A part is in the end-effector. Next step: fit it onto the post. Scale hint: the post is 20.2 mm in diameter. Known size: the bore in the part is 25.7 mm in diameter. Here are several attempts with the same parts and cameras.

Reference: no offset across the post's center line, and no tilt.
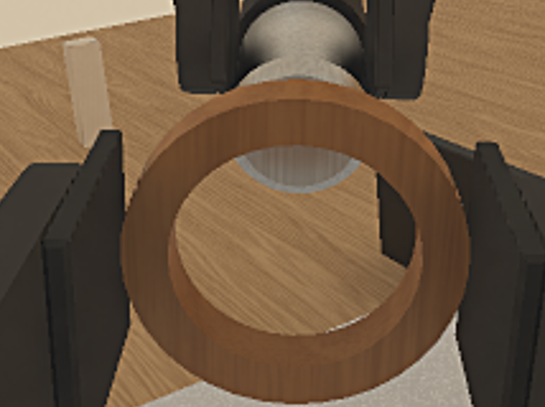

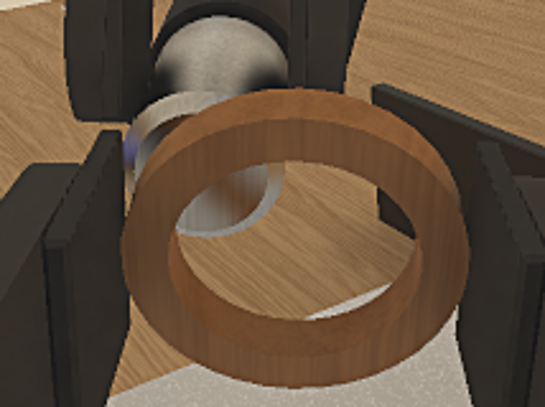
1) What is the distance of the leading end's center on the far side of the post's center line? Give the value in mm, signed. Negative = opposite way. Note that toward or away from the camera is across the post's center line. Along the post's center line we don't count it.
-2.4
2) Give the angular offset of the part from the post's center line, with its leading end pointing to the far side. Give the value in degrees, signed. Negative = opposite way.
-7.4
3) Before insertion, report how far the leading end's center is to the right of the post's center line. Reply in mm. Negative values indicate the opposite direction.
11.5
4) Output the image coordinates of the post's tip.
(201, 174)
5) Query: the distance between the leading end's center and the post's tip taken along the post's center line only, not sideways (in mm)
14.4 mm
